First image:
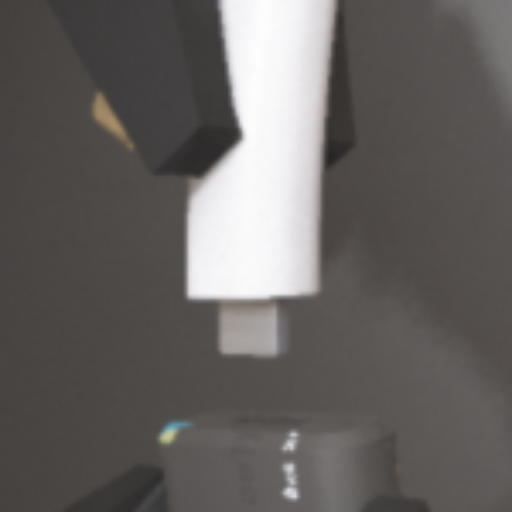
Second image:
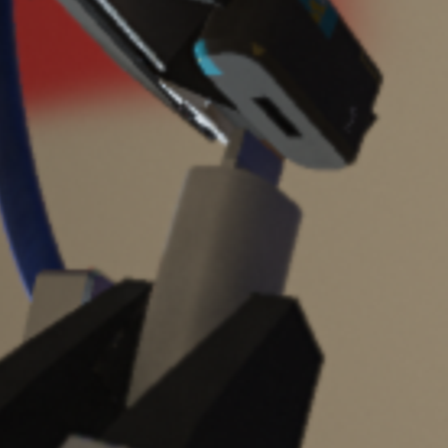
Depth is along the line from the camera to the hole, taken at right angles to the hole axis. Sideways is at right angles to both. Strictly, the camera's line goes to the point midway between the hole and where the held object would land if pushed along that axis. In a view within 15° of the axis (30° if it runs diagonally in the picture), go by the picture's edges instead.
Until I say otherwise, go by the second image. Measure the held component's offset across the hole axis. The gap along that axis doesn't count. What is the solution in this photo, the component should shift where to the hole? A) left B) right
B
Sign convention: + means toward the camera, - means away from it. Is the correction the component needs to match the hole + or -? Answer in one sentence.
The correction is -.
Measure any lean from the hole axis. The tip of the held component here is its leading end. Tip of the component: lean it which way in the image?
Right
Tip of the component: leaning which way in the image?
Left
